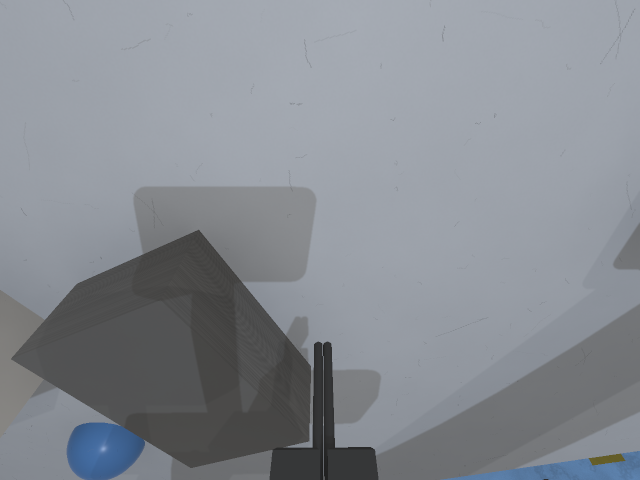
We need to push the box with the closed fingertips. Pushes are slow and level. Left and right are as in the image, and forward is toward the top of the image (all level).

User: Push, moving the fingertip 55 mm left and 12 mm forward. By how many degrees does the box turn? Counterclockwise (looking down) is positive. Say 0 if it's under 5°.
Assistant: 17
